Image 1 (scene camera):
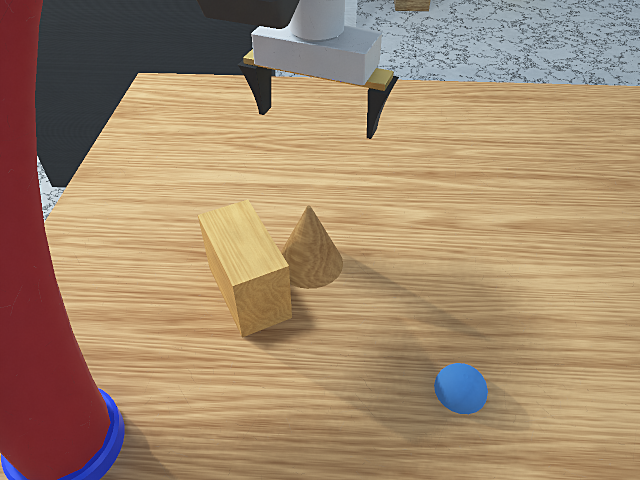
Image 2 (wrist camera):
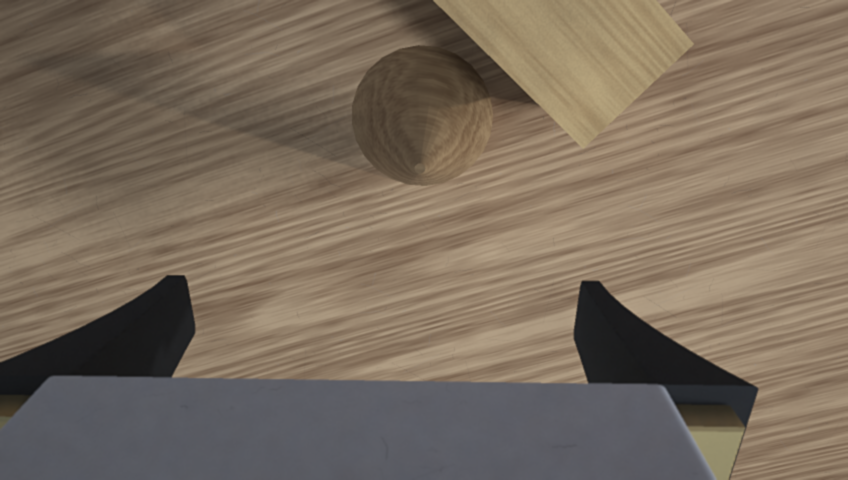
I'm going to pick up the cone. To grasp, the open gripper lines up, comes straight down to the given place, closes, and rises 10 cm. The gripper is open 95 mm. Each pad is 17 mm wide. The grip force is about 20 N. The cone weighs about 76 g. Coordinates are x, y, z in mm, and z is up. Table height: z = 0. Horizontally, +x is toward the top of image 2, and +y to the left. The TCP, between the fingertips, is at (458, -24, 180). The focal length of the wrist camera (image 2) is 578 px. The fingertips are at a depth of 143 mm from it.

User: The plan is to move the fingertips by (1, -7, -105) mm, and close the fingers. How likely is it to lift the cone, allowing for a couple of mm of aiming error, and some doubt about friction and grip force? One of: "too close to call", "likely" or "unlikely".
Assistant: likely
